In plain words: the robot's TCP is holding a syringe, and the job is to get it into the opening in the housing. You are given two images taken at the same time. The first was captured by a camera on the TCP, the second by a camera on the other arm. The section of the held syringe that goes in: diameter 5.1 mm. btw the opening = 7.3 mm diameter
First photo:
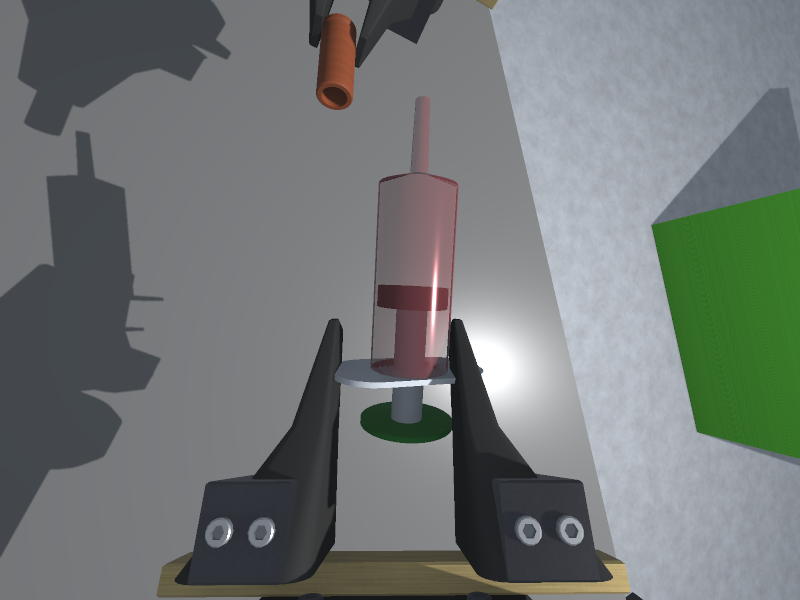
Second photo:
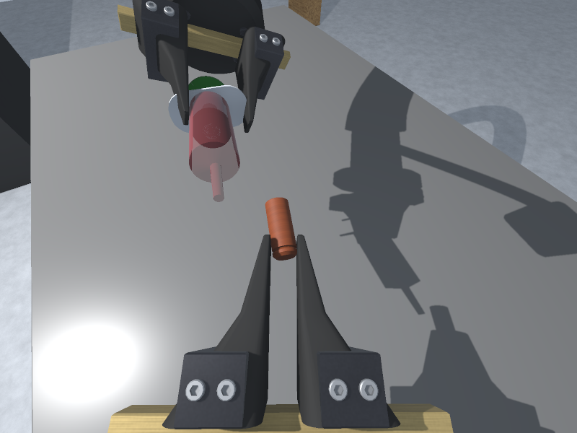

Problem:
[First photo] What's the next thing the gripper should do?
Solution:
Tilt the syringe's rear end 18 degrees to the near side, pivoting on its leading end. Shift the syringe 24.9 mm left and 2.5 mm to the far side. Then slide it straight in.
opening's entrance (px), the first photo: (334, 97)
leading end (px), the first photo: (423, 99)
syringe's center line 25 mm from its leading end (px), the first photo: (418, 190)
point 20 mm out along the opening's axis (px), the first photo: (330, 158)
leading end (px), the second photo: (218, 198)
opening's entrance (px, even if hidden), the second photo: (276, 202)
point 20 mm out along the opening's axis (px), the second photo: (270, 165)
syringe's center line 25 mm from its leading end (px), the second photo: (215, 161)
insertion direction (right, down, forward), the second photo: [0.17, 0.90, -0.40]
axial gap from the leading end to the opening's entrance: 0.8 mm
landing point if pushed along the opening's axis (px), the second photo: (218, 200)
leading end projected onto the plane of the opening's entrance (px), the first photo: (423, 97)
